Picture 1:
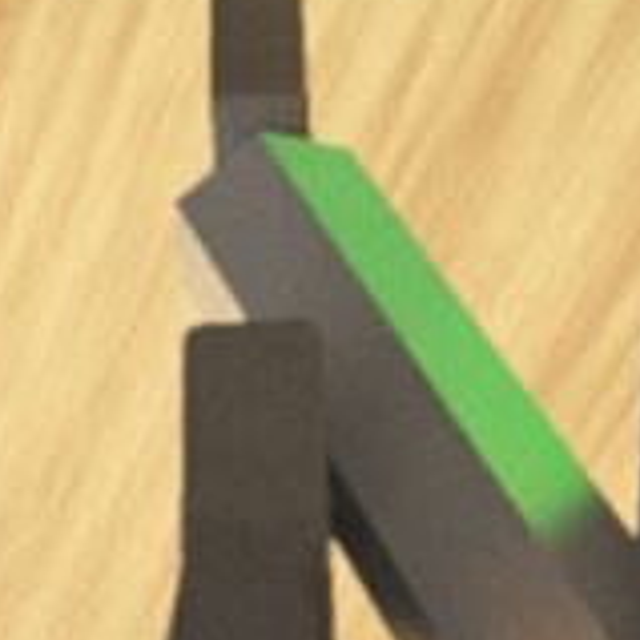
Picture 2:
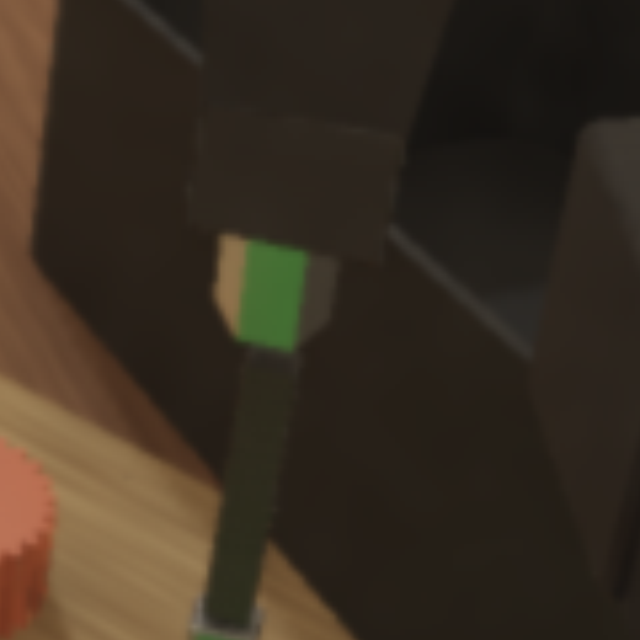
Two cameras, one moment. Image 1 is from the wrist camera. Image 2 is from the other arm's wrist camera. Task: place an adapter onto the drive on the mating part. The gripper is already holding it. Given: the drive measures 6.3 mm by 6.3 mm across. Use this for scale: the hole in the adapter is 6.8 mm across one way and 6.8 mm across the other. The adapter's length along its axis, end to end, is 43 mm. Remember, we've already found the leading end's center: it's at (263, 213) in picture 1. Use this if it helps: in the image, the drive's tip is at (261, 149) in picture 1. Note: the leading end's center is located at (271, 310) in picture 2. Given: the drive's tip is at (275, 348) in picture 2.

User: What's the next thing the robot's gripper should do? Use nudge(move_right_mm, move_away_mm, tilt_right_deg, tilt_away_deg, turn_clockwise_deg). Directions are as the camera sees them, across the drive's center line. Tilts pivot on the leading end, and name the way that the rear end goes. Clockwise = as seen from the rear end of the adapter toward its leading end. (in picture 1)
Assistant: nudge(0.0, -1.2, -22, 0, 0)
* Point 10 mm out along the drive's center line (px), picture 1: (264, 251)
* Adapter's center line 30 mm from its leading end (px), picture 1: (484, 548)
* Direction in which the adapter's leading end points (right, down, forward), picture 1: [-0.33, -0.58, 0.75]
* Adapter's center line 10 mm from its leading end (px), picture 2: (279, 255)
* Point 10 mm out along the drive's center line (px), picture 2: (288, 276)
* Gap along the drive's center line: 4.9 mm
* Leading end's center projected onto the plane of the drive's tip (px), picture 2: (265, 346)
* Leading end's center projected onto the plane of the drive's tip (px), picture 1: (262, 163)

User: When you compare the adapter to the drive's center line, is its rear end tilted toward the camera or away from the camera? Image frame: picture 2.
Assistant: Toward

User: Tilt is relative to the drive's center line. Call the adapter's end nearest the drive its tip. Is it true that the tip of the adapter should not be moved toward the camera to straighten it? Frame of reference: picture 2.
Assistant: No

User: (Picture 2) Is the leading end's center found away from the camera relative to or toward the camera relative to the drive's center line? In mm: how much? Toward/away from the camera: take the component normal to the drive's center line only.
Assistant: Away, 0.1 mm

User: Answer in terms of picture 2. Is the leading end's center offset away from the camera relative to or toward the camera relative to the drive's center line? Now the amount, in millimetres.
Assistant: Away, 0.1 mm
